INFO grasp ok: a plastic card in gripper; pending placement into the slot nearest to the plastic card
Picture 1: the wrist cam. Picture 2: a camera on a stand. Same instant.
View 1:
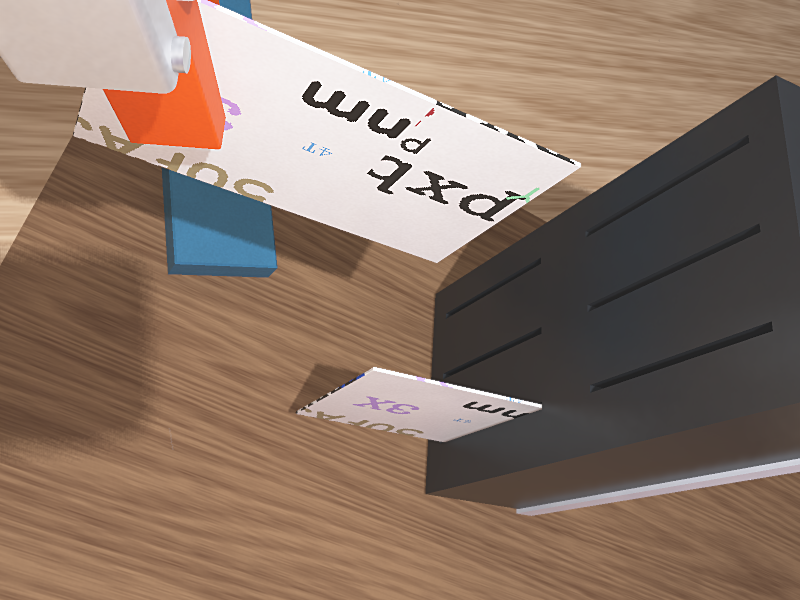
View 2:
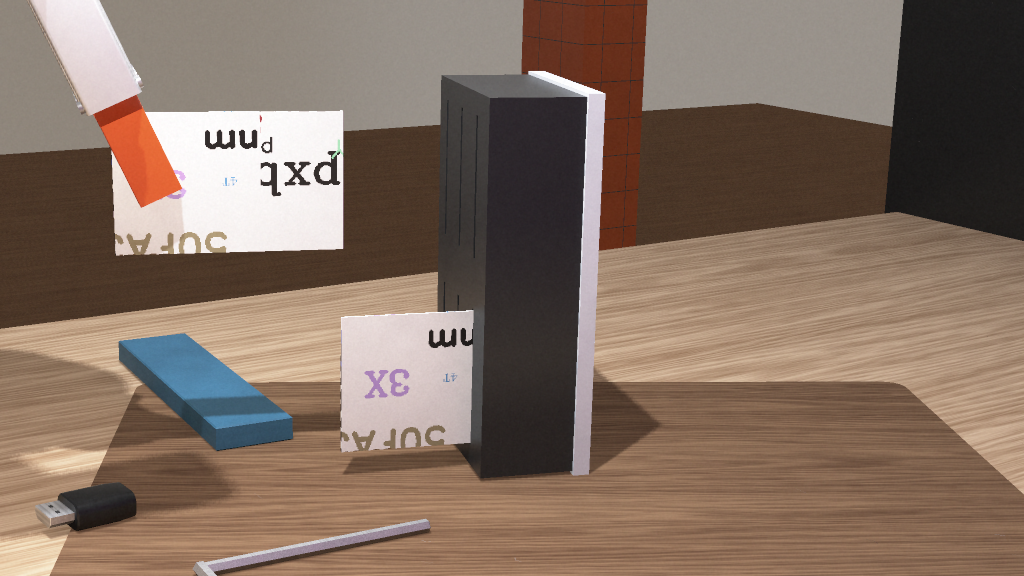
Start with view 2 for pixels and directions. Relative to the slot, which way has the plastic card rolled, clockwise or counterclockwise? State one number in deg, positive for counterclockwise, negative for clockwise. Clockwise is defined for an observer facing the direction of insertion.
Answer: -2

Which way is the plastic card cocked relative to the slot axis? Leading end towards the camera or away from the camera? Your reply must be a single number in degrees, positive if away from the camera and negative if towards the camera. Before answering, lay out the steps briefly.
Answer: If it were straight, the plastic card would be seen about 80° from end-on
It's seen about 83° from end-on
Its tail end leans 83 - 80 = 3° away from the camera, so its leading end points towards the camera
Answer: -3

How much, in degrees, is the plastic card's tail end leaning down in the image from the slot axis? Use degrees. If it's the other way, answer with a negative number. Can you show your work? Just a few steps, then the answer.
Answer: Leading end at (343, 180)
50 mm back along its center line: (211, 183)
If it were straight, that would be at (211, 183)
The difference has a component of 0.8 px up in the image
At about 2.67 px/mm, that's 0.8 / 2.67 = 0.3 mm
Its tail end leans asin(0.3 / 50) = 0° that way
Answer: 0
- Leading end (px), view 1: (500, 219)
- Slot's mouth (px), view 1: (663, 272)
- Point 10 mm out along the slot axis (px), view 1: (631, 262)
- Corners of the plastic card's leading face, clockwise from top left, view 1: (440, 258), (576, 166), (576, 170), (440, 261)
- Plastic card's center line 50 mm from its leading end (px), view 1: (283, 136)
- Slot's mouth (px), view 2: (460, 177)
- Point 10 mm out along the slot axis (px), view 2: (435, 178)
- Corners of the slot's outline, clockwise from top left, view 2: (461, 107), (462, 108), (459, 245), (458, 244)
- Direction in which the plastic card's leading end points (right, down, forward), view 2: [0.97, -0.03, 0.23]
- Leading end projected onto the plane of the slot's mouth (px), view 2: (460, 177)
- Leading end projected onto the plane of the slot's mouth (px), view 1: (663, 273)
